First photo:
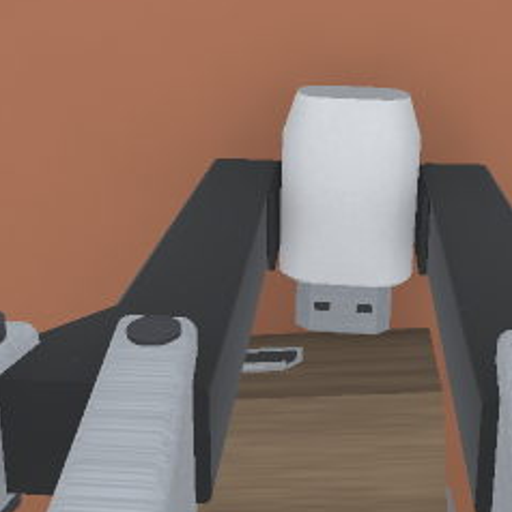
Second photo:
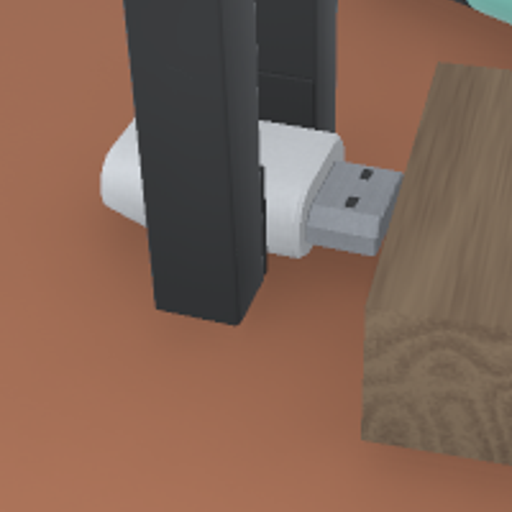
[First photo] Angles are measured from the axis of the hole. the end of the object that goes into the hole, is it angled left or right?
left
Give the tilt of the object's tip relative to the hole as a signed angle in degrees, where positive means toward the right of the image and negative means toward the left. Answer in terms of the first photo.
-6°
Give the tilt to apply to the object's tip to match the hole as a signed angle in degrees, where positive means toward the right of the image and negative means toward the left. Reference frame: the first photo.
+6°
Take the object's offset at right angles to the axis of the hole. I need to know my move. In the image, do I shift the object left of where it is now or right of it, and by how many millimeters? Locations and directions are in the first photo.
Left of it, 14.4 mm
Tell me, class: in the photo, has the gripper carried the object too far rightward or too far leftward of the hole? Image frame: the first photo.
It has carried it too far rightward.
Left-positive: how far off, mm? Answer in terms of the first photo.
-14.4 mm
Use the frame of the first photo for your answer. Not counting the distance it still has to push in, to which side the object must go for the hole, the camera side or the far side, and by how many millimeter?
To the camera side, 2.2 mm.
